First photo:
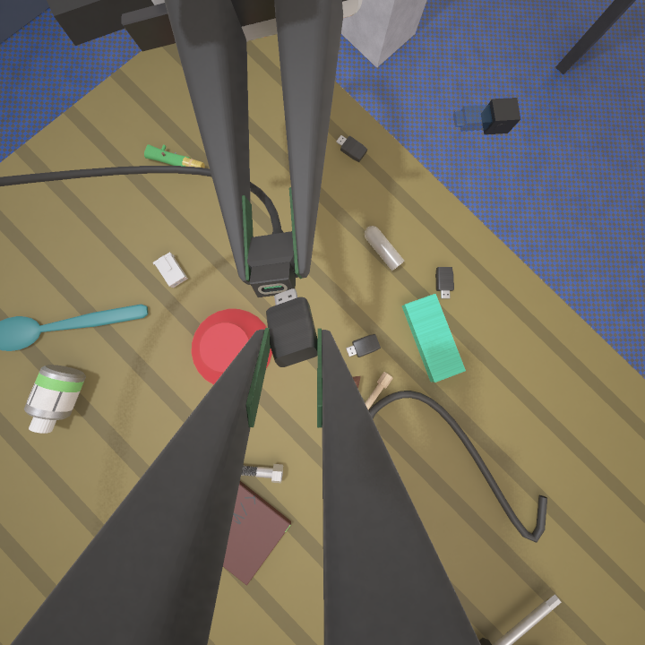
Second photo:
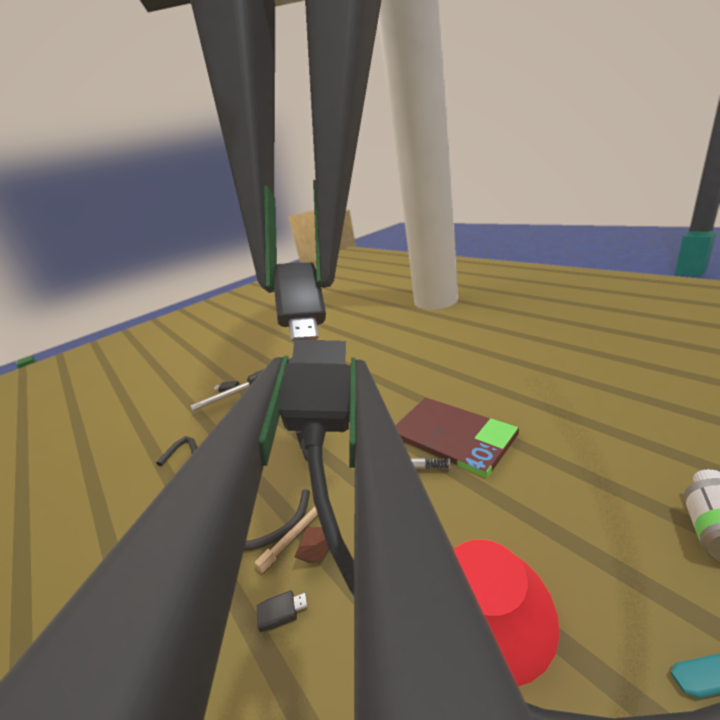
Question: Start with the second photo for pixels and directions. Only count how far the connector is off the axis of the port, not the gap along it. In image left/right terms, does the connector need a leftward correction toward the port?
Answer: No
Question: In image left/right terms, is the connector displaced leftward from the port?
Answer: Yes
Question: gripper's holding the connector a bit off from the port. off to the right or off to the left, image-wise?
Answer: to the left
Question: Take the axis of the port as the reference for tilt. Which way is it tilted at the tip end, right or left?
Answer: right
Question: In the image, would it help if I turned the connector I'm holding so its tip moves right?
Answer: No
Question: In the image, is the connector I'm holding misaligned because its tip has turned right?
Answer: Yes
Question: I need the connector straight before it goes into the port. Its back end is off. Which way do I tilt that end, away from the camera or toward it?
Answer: Away from the camera.
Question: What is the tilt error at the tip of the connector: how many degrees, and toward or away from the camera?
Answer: 2° away from the camera
